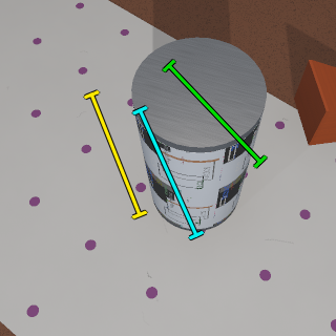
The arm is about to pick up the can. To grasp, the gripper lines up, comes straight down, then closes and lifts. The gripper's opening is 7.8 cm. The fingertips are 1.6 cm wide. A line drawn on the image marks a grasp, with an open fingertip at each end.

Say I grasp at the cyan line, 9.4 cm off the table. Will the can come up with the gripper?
No
